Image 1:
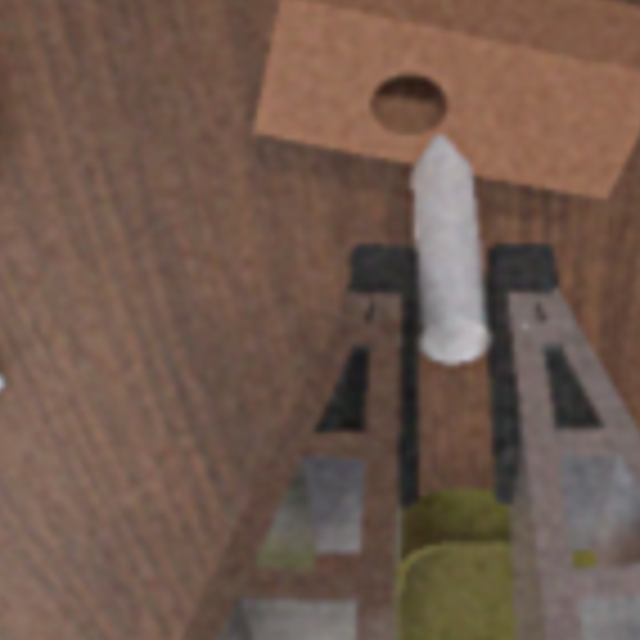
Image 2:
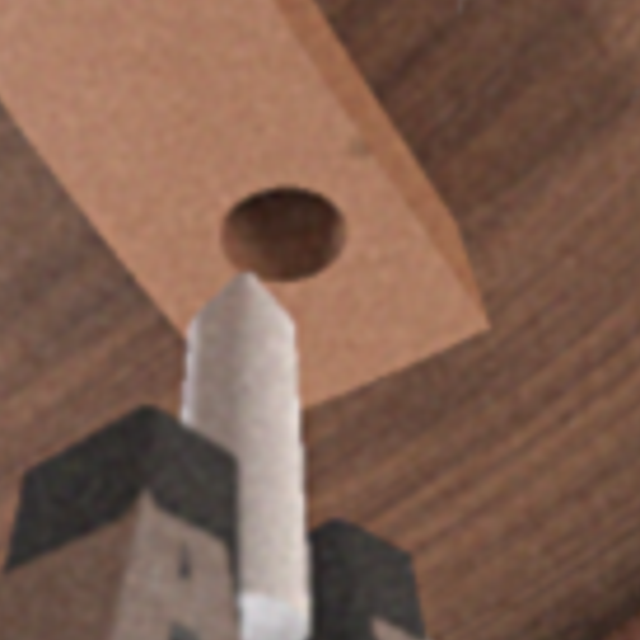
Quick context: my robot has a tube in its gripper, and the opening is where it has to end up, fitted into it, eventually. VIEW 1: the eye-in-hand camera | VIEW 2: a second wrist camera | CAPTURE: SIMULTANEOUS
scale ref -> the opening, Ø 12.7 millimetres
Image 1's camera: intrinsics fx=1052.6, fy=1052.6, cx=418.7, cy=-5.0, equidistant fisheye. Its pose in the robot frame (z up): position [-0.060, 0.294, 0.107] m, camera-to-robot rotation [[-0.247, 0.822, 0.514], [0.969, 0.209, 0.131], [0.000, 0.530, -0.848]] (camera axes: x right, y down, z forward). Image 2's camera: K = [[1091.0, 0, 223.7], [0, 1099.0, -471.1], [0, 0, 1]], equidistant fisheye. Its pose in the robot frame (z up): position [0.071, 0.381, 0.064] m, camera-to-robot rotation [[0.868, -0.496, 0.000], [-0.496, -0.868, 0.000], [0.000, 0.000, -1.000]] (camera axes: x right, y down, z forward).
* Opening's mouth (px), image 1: (409, 105)
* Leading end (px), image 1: (439, 141)
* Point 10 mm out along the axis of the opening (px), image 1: (408, 145)
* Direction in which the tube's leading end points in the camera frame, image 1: [-0.03, -0.53, 0.85]
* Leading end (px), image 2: (243, 280)
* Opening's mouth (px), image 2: (283, 236)
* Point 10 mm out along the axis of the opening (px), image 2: (288, 298)
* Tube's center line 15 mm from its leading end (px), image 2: (241, 389)
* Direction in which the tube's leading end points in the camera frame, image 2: [0.02, 0.02, 1.00]
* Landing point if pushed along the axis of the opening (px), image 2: (241, 217)
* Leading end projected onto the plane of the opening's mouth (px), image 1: (438, 99)
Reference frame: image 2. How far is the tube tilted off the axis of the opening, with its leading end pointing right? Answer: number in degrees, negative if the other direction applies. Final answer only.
1
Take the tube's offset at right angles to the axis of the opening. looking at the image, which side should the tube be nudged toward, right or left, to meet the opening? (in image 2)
right
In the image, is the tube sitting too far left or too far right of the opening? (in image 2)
Left
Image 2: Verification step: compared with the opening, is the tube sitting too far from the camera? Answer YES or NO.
NO
